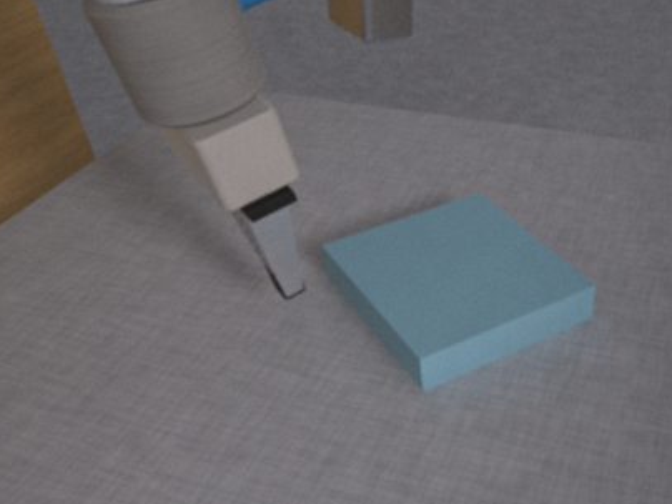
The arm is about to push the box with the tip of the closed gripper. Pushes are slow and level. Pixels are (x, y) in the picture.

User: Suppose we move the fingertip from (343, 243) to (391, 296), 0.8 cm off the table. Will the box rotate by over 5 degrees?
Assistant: Yes
